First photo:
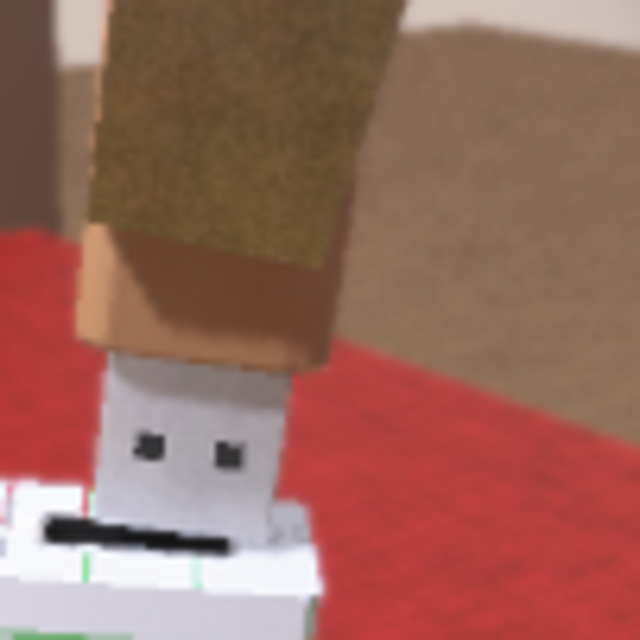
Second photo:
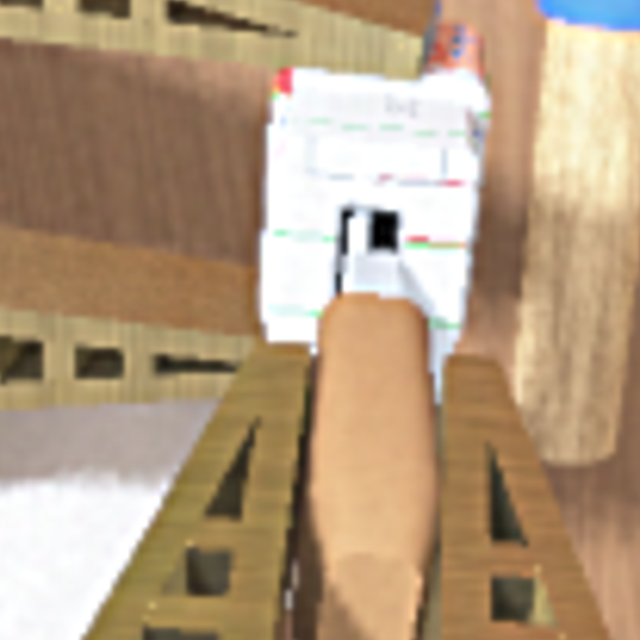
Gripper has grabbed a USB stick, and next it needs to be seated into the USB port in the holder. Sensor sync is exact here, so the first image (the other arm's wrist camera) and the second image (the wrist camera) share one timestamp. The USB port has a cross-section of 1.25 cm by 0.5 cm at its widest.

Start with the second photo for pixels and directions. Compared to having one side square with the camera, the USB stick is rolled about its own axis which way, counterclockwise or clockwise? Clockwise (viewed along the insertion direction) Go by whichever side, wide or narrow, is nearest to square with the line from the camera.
Clockwise
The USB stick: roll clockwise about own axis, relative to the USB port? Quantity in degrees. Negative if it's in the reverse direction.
3
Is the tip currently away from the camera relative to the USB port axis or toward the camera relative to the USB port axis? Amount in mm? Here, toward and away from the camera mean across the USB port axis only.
2.9 mm away
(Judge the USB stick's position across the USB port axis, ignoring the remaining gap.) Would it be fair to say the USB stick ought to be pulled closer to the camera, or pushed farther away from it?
pulled
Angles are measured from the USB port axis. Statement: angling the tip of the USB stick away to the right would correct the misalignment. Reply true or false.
true
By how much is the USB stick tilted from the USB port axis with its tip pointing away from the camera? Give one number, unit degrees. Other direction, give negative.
-2
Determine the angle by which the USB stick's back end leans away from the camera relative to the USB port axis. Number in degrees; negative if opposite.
2
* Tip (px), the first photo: (180, 522)
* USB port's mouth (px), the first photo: (136, 535)
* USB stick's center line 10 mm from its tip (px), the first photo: (198, 378)
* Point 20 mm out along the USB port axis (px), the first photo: (157, 240)
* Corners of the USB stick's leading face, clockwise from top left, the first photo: (96, 501), (268, 522), (268, 545), (90, 522)
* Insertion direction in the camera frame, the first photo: [-0.07, 0.89, 0.46]
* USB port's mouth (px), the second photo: (365, 275)
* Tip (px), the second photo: (364, 311)
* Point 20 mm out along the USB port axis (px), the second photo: (356, 382)
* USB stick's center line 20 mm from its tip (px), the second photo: (365, 432)
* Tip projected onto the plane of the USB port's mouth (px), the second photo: (364, 306)
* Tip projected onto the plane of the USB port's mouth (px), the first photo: (179, 537)
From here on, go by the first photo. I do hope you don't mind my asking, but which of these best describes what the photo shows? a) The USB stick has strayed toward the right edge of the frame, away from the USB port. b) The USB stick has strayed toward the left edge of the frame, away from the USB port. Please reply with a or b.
a
